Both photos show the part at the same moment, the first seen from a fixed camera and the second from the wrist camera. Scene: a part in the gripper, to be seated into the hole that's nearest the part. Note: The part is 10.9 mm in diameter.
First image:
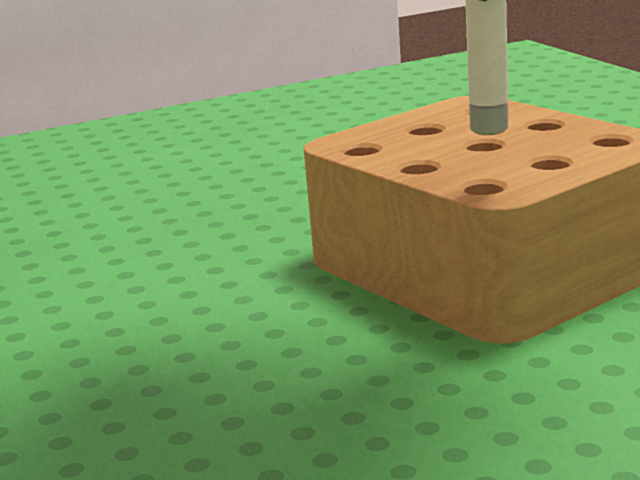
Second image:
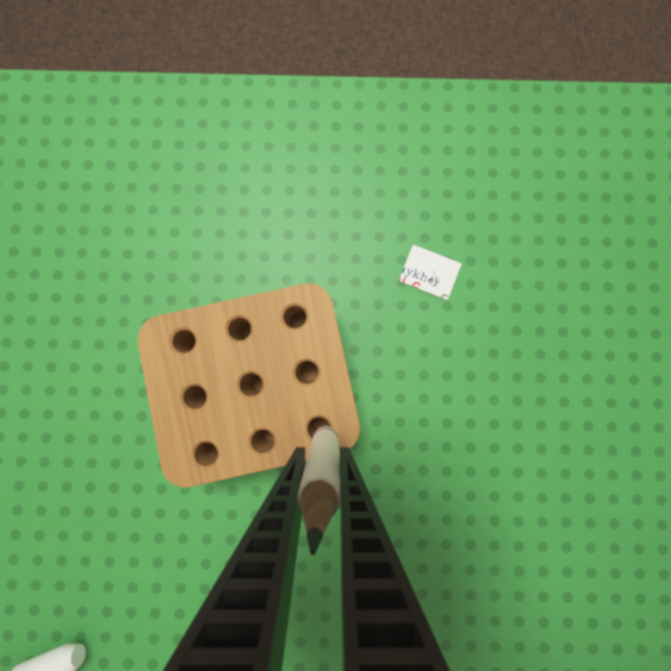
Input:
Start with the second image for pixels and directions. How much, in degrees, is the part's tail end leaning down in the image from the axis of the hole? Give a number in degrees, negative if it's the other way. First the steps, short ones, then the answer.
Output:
Leading end at (326, 438)
50 mm back along its center line: (321, 478)
If it were straight, that would be at (321, 478)
The difference has a component of 0.0 px up in the image
At about 3.5 px/mm, that's 0.0 / 3.5 = 0.0 mm
Its tail end leans asin(0.0 / 50) = 0° that way
Answer: 0

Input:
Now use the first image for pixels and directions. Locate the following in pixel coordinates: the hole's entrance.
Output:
(483, 186)

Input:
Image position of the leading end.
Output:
(489, 130)

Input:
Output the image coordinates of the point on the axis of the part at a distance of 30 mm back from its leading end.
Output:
(486, 25)

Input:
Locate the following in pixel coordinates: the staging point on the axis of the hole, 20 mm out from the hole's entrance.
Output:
(481, 120)

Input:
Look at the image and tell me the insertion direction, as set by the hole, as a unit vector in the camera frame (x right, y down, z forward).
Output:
[0.08, 0.92, 0.38]

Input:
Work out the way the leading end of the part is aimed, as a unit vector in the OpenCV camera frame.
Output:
[0.08, 0.92, 0.38]

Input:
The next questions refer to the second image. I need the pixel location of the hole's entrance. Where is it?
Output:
(318, 429)

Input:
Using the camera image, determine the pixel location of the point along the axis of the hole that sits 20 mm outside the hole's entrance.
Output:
(316, 439)

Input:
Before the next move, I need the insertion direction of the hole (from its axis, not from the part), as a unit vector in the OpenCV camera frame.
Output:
[0.00, 0.06, 1.00]

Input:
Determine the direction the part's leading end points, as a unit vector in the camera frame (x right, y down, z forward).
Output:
[0.00, 0.06, 1.00]

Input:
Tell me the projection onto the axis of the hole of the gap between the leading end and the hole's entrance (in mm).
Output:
17.9 mm

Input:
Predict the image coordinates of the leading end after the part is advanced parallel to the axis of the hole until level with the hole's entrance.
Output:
(327, 429)

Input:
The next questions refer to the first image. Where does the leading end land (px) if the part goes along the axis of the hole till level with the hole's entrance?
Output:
(490, 190)
